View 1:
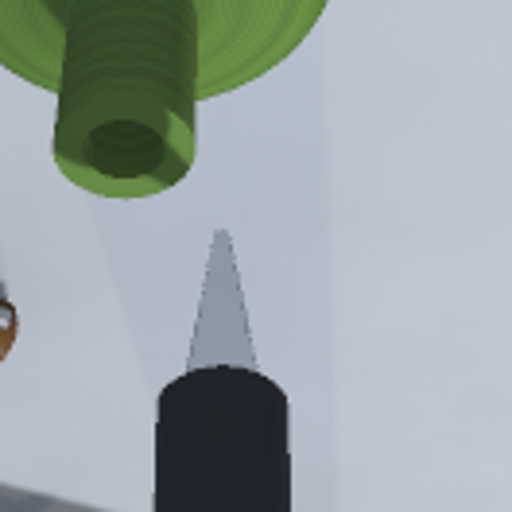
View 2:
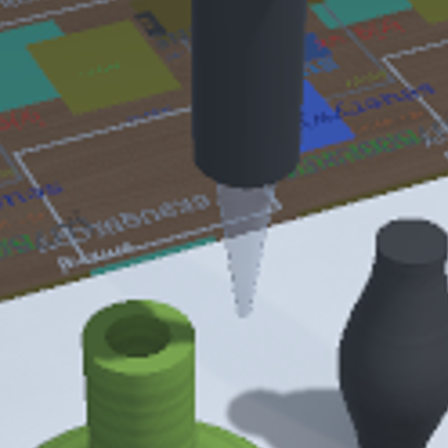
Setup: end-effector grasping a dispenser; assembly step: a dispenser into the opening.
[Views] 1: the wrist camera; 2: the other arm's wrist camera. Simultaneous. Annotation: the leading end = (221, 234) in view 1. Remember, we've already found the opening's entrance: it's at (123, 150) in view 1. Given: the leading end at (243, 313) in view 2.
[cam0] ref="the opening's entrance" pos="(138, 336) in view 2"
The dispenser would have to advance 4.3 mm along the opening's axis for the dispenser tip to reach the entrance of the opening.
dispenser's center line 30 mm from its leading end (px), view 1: (222, 443)
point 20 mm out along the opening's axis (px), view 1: (115, 278)
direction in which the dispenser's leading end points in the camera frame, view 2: [-0.01, 0.64, 0.77]
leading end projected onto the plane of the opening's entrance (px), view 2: (243, 338)
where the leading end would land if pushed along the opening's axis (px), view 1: (221, 208)

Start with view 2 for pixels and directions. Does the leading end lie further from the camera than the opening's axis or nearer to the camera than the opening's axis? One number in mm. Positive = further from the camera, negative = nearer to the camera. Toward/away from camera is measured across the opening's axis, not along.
-0.6

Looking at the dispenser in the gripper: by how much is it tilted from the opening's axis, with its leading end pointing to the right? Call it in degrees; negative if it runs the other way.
0

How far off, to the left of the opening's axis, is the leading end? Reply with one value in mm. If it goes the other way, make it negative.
-14.5

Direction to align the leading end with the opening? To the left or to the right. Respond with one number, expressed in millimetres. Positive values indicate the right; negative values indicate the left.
-14.5

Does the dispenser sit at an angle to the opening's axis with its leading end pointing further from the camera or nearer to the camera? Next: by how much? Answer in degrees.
0 deg
